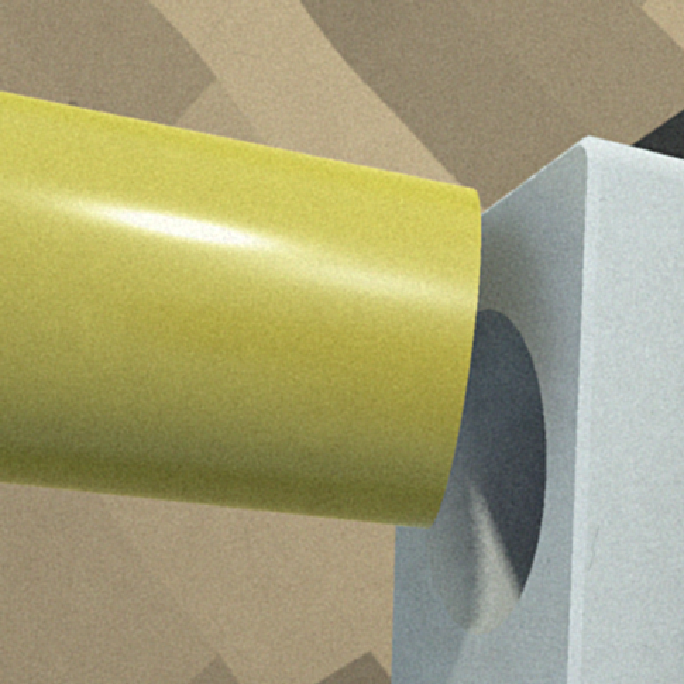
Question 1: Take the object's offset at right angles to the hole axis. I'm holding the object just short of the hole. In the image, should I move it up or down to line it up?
down
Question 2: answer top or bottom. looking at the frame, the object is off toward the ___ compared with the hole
top
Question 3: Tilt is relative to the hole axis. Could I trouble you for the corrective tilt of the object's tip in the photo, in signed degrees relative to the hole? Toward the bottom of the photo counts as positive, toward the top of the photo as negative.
-4.1°
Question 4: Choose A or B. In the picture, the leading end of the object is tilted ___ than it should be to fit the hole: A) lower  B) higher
A
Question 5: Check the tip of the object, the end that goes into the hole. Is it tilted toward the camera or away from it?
Toward the camera
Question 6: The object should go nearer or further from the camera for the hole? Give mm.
Further, 2 mm.
